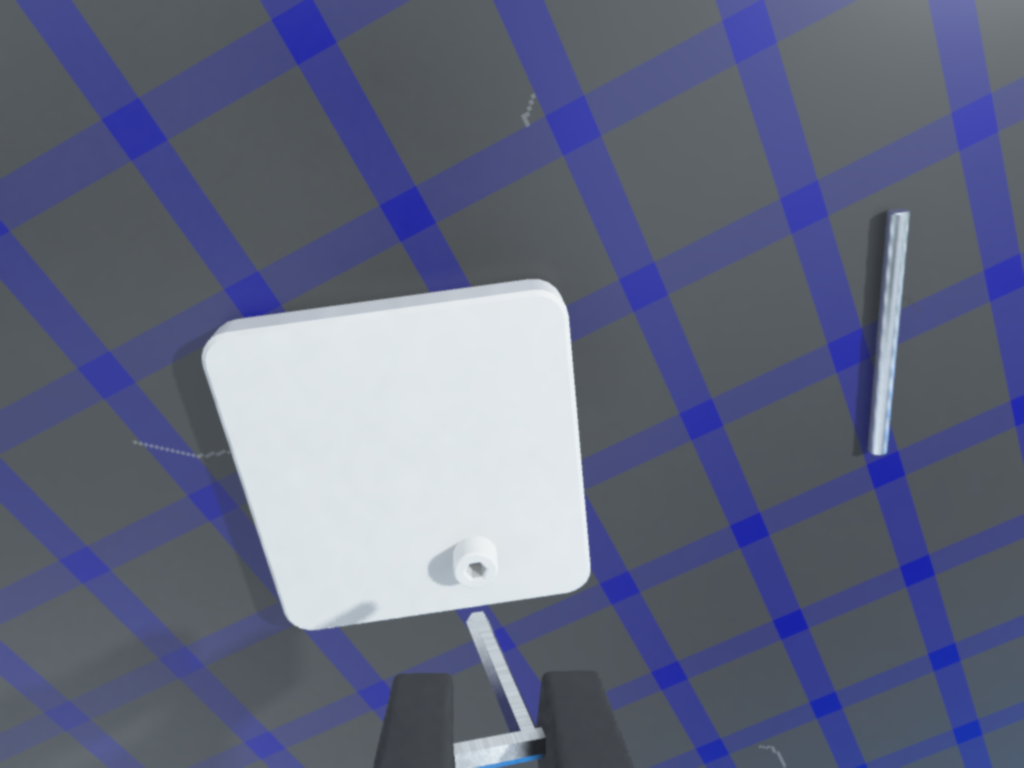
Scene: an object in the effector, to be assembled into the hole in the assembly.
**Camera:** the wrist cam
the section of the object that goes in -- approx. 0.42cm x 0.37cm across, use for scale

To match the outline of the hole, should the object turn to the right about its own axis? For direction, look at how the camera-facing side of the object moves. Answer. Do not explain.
no

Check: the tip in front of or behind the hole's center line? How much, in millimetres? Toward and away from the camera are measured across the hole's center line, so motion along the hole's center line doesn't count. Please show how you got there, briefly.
Tip at (476, 619), hole at (475, 571)
Gap along the axis ≈ 16.8 mm
Pushed straight in, it lands at (474, 563)
Its miss has a component of 8.1 px toward the viewer
Scale that way ≈ 3.72 px/mm
Offset = 8.1 / 3.72 = 2.2 mm
Answer: in front, 2.2 mm

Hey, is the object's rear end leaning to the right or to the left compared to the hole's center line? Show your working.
Tip at (476, 619)
30 mm back along its center line: (522, 729)
If it were straight, that would be at (484, 759)
The difference has a component of 40.2 px to the right
At about 6.48 px/mm, that's 40.2 / 6.48 = 6.2 mm
Its rear end leans asin(6.2 / 30) = 12° that way, so its tip points to the left
Answer: right

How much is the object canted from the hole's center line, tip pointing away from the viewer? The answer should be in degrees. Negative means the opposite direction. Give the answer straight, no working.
9

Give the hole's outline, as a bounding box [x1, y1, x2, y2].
[465, 563, 485, 579]
